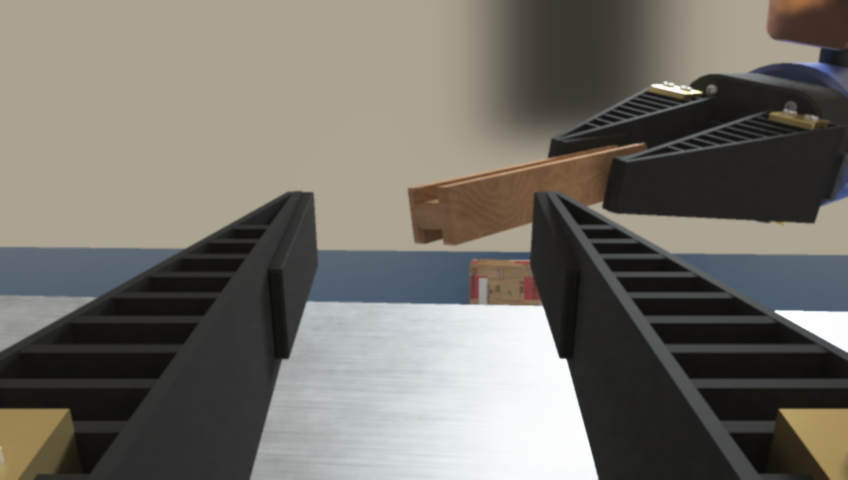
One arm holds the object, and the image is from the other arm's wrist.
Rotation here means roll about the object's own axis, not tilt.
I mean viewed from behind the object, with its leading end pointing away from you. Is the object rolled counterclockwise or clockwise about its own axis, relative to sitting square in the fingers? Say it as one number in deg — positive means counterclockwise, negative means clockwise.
-18
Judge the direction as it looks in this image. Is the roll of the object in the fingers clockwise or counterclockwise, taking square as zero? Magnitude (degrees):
18 deg counterclockwise
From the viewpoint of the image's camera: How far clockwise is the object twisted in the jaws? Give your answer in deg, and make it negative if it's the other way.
-18
